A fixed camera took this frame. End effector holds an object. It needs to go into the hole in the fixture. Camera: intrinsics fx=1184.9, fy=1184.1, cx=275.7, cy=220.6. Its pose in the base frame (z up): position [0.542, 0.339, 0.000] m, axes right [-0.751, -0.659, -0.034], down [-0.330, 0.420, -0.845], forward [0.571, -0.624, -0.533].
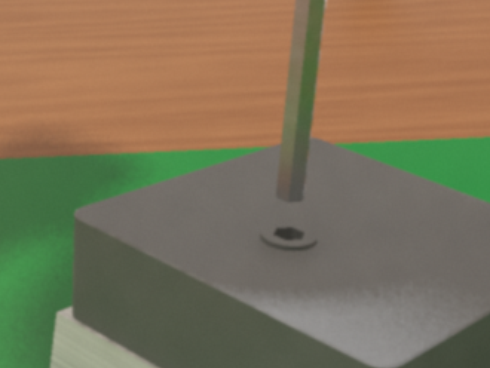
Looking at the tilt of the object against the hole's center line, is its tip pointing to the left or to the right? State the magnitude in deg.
0 degrees
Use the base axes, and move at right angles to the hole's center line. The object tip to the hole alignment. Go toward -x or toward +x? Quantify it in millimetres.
3 mm -x
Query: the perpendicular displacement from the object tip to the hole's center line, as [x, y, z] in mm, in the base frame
[-2.7, 2.5, 0.5]
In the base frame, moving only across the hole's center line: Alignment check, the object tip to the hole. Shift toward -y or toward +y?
+y
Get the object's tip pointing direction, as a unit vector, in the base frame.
[0.03, 0.15, -0.99]
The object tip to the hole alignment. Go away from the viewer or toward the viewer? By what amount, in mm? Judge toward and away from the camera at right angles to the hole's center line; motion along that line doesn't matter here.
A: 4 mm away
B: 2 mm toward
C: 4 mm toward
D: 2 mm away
C
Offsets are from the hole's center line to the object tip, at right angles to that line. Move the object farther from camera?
No
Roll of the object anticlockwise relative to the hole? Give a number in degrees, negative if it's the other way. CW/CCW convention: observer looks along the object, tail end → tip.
4
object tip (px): x=290, y=196
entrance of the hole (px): x=289, y=233
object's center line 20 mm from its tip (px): x=300, y=99
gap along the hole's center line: 6 mm
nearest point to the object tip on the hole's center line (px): x=292, y=204
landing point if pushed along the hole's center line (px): x=287, y=225
